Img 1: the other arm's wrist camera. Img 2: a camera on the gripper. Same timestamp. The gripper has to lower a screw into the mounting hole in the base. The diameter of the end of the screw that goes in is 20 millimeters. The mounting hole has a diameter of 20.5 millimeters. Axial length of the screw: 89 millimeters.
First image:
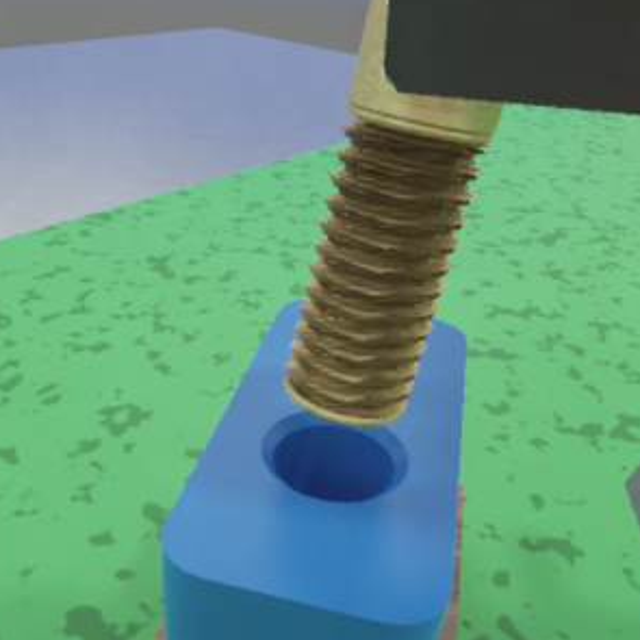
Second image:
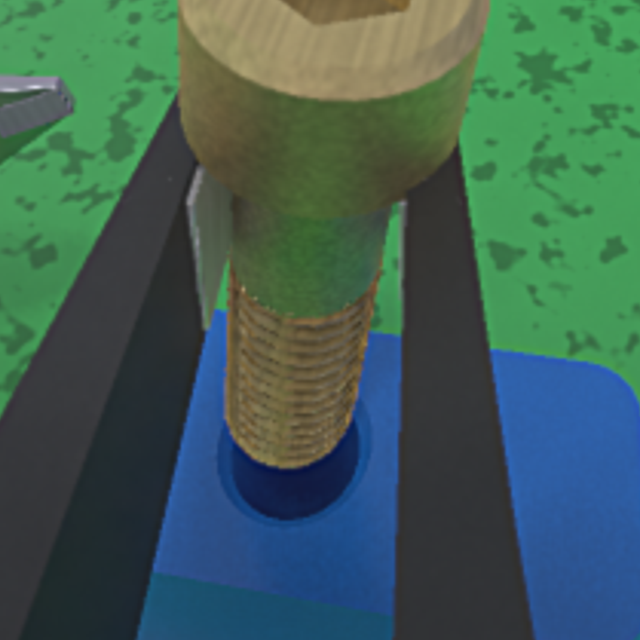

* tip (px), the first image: [342, 398]
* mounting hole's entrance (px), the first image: [334, 452]
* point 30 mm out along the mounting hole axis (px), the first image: [358, 287]
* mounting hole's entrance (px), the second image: [295, 442]
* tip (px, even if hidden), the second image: [290, 400]
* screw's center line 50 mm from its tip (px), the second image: [312, 203]
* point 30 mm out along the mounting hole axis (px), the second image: [281, 318]
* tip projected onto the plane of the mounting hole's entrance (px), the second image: [295, 442]
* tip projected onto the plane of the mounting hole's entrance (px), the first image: [334, 452]

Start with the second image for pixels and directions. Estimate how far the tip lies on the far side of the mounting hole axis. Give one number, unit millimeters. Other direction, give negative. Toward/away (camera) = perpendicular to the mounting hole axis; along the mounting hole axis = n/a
0.0

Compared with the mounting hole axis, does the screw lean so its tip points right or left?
left

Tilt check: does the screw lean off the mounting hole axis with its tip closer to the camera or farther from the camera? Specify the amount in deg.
farther, 9°

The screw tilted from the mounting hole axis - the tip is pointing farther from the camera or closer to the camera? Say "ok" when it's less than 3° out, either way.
farther
